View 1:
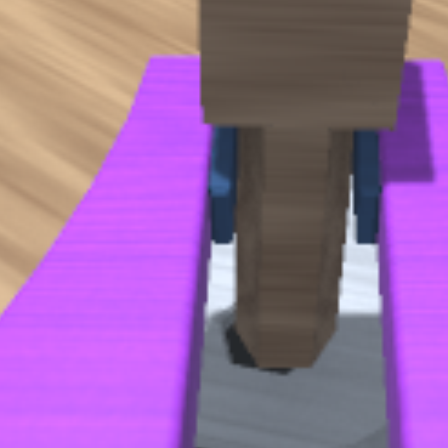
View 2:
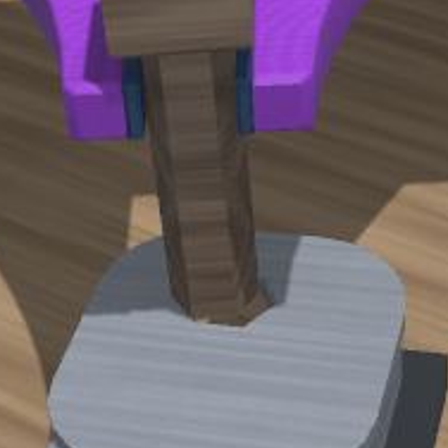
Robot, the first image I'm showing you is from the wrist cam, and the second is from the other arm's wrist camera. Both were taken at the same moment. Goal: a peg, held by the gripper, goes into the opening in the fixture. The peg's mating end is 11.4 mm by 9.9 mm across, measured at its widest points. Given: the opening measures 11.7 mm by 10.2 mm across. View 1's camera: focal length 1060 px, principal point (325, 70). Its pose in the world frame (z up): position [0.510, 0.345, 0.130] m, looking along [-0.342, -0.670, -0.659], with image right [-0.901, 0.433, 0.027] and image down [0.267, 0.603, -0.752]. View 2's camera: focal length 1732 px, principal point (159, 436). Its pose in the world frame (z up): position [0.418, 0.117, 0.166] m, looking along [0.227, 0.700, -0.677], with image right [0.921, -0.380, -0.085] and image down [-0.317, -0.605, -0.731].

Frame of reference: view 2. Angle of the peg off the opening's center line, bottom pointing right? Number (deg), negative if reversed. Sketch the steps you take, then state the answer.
Bottom at (215, 293)
30 mm back along its center line: (192, 91)
If it were straight, that would be at (199, 91)
The difference has a component of 6.9 px left
At about 8.58 px/mm, that's 6.9 / 8.58 = 0.8 mm
Its upper end leans asin(0.8 / 30) = 2° that way, so its bottom points right
So: +2

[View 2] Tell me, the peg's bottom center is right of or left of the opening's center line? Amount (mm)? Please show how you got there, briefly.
Bottom at (215, 293), opening at (229, 297)
Gap along the axis ≈ 0.3 mm
Pushed straight in, it lands at (215, 295)
Its miss has a component of 13.2 px left
Scale that way ≈ 7.8 px/mm
Offset = 13.2 / 7.8 = 1.7 mm
So: left, 1.7 mm

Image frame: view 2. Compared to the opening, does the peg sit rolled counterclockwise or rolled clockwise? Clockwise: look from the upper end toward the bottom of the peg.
counterclockwise
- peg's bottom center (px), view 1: (285, 330)
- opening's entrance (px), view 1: (270, 328)
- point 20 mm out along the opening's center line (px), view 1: (269, 211)
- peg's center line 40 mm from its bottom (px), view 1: (299, 64)
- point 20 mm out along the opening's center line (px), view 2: (219, 166)
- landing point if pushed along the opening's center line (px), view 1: (285, 331)

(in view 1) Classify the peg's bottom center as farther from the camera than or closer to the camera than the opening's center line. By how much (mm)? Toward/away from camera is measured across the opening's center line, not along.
closer, 0.5 mm

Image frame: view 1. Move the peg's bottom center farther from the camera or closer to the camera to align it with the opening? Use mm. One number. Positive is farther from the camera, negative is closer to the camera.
+0.5
